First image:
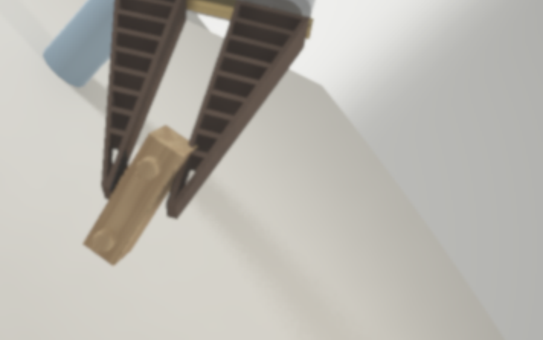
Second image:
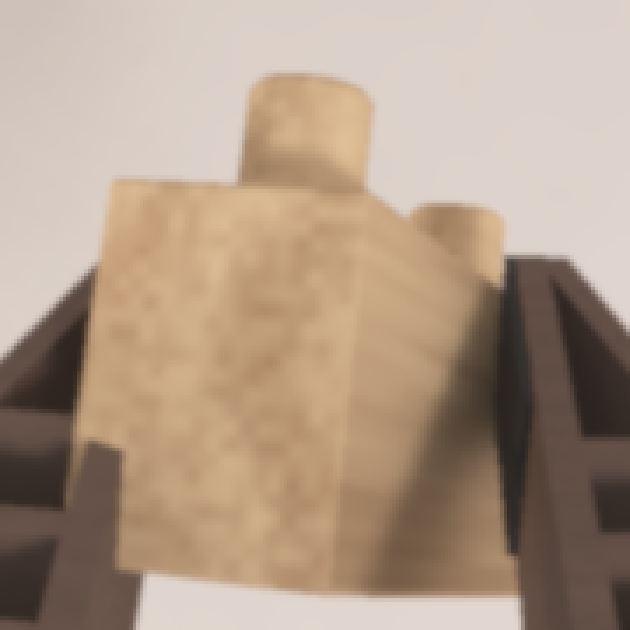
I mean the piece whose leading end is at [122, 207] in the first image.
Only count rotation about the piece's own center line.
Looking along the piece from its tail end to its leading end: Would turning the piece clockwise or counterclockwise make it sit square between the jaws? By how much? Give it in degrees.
clockwise, 19°
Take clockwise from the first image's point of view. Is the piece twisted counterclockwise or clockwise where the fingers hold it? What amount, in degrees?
clockwise, 19°
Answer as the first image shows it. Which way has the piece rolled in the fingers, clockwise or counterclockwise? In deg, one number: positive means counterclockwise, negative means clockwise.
-19
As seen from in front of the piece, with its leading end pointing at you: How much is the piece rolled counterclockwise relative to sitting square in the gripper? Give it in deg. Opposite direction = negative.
-19
